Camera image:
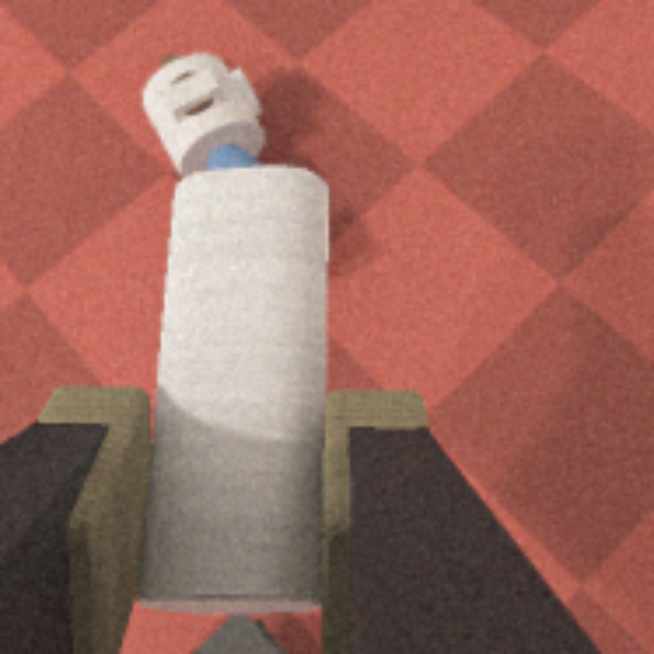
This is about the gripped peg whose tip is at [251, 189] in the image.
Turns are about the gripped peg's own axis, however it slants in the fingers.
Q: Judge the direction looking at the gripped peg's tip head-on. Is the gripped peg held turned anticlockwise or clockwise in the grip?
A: clockwise
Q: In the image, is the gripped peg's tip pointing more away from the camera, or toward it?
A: away
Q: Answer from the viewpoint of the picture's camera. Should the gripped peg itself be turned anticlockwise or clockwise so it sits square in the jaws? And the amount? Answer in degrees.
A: 11.9 degrees clockwise
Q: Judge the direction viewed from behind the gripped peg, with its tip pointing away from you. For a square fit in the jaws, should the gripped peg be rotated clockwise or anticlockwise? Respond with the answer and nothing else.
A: clockwise
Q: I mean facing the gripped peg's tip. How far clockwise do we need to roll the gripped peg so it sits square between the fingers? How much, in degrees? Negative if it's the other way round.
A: -11.9
